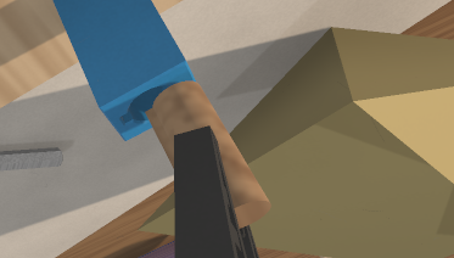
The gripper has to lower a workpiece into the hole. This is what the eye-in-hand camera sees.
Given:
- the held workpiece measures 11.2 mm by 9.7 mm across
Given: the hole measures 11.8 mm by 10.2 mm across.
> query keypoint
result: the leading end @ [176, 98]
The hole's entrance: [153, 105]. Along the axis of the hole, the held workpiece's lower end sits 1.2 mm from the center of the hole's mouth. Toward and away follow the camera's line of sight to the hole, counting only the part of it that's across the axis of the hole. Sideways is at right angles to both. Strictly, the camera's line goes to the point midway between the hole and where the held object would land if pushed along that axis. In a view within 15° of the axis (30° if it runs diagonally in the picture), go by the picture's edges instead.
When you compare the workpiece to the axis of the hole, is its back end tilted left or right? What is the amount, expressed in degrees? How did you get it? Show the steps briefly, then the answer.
Leading end at [176, 98]
20 mm back along its center line: [222, 180]
If it were straight, that would be at [220, 180]
The difference has a component of 1.5 px right
At about 6.04 px/mm, that's 1.5 / 6.04 = 0.2 mm
Its back end leans asin(0.2 / 20) = 1° that way, so its leading end points left
So: Right, 1 deg
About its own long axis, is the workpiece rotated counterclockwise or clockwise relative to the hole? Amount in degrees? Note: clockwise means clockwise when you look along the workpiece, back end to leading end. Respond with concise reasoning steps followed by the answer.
Across its leading end, its midline runs from [150, 112] to [204, 83]
Matched to the hole, that would run from [150, 112] to [204, 83]
So it's rolled about 0°
So: 0 deg
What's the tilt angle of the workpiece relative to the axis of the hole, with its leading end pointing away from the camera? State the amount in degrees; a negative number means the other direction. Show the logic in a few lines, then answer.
Leading end at [176, 98]
20 mm back along its center line: [222, 180]
If it were straight, that would be at [220, 180]
The difference has a component of 0.9 px away from the camera
At about 2.5 px/mm, that's 0.9 / 2.5 = 0.4 mm
Its back end leans asin(0.4 / 20) = 1° that way, so its leading end points towards the camera
So: -1
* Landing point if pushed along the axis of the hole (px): [174, 94]
